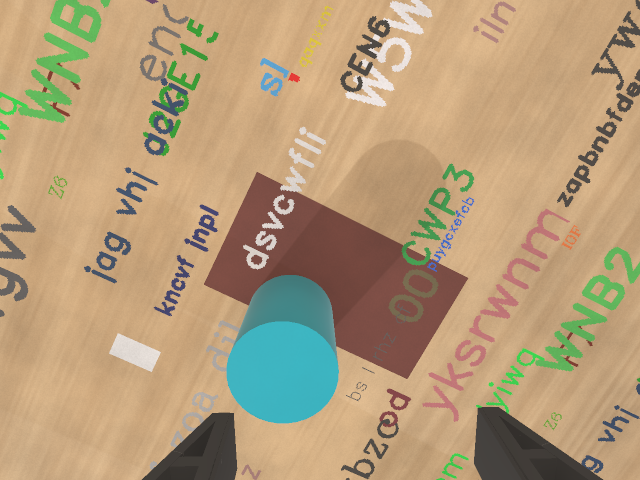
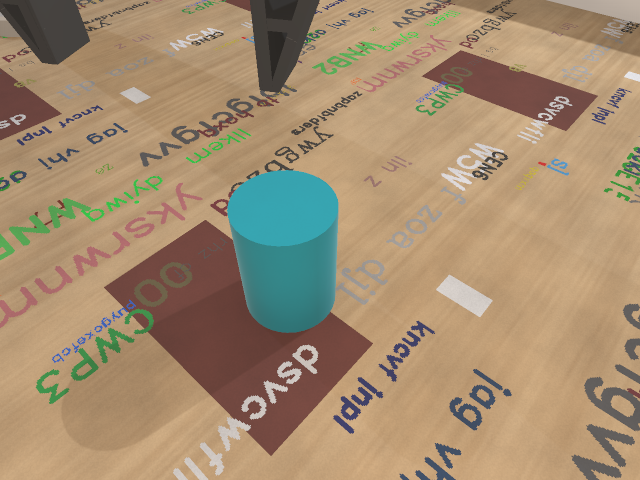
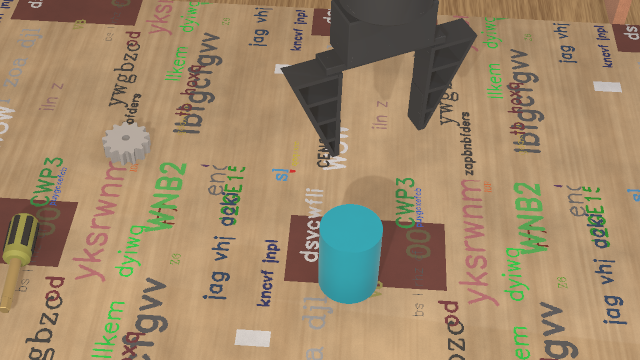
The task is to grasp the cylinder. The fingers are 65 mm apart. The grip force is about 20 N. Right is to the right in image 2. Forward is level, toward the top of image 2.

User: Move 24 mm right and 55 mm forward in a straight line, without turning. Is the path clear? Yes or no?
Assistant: Yes
